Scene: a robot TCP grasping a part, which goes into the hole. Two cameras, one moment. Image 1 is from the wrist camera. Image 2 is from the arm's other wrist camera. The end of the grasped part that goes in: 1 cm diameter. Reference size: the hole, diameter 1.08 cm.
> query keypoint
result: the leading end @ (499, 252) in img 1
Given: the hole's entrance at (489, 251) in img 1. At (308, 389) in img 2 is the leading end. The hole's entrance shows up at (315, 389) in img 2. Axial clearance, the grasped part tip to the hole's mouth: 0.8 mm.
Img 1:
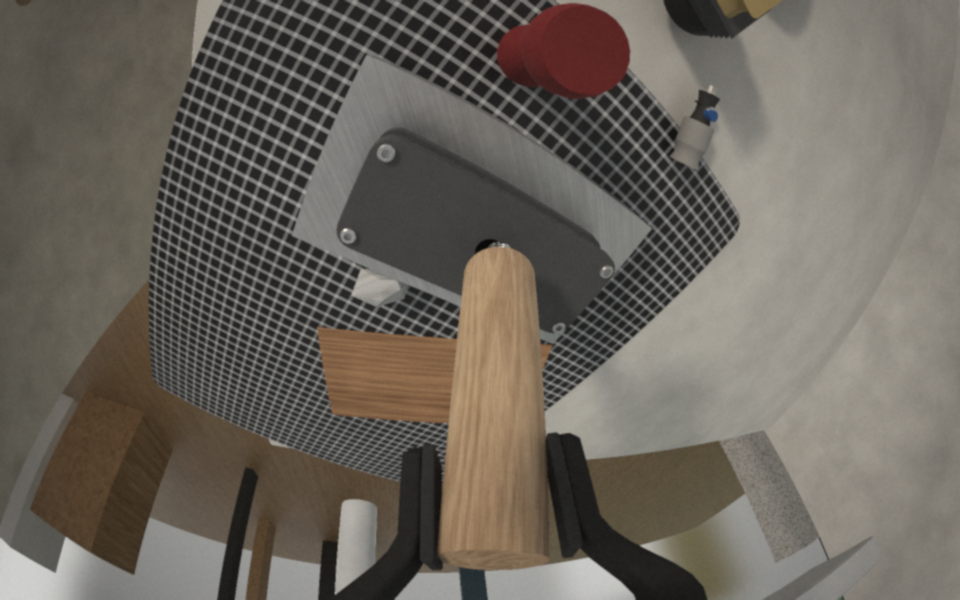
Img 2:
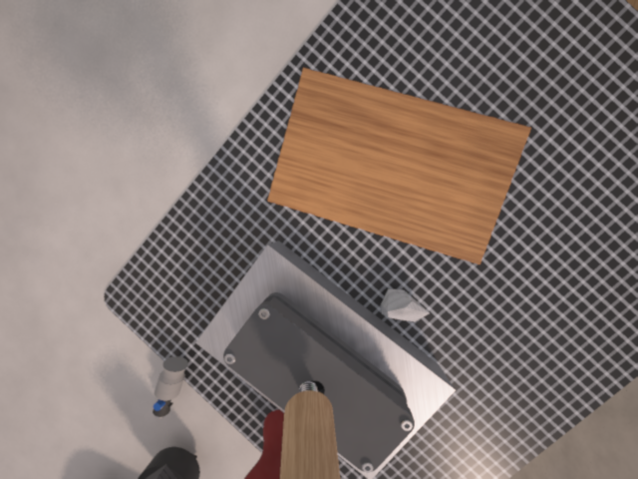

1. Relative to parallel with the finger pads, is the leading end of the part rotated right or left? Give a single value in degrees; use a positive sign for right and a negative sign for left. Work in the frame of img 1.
+6
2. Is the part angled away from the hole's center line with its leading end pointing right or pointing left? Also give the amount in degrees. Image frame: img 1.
8° right
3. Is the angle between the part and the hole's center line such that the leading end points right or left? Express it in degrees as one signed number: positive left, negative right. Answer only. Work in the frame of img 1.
-8
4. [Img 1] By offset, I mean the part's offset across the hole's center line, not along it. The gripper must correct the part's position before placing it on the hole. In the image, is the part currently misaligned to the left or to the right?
To the right
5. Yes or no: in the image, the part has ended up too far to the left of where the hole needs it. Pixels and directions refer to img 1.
No
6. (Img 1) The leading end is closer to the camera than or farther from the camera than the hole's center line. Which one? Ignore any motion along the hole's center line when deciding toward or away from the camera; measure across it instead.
farther
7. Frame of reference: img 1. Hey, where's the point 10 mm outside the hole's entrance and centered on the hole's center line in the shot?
(492, 265)
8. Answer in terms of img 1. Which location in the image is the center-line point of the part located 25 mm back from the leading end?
(499, 291)
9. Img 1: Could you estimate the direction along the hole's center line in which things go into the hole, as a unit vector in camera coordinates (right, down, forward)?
[-0.10, -0.60, 0.80]
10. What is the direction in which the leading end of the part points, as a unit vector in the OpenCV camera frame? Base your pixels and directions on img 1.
[0.05, -0.60, 0.80]
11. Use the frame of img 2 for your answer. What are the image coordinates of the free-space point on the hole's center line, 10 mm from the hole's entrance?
(313, 402)
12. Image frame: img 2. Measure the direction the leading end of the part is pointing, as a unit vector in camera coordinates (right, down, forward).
[-0.06, -0.10, 0.99]
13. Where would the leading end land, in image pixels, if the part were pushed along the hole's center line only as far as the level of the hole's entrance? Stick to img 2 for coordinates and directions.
(308, 388)
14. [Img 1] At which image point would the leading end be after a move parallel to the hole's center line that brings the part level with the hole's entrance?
(499, 251)
